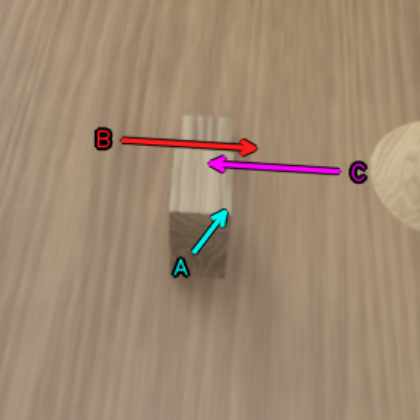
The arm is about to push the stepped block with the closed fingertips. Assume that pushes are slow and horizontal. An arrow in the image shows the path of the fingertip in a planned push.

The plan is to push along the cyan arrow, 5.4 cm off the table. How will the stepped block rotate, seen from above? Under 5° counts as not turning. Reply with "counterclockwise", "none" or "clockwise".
counterclockwise
